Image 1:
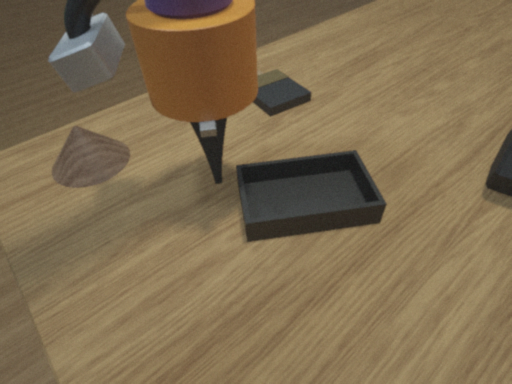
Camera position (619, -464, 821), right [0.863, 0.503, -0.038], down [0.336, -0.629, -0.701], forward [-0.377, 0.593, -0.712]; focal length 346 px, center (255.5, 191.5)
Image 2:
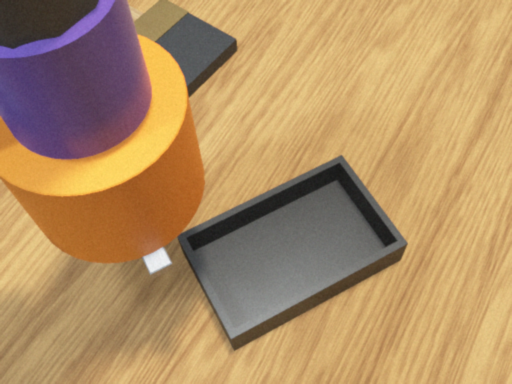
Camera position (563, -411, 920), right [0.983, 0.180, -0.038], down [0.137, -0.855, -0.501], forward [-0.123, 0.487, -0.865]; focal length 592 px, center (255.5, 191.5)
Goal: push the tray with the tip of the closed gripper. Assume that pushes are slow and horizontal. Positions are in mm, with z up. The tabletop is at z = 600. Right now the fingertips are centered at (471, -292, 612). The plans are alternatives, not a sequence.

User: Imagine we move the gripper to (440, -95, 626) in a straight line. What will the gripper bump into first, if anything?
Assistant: Nothing

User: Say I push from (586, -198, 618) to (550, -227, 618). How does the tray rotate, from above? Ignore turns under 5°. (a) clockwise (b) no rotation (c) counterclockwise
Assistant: c

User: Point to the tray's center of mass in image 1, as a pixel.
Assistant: (305, 196)

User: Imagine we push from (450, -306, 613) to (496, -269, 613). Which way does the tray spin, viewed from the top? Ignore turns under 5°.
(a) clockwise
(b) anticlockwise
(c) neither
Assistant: a

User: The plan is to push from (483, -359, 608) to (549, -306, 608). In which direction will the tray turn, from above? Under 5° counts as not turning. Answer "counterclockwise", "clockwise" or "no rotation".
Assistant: counterclockwise

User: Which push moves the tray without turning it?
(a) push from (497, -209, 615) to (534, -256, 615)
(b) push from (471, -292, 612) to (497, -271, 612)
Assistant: (a)
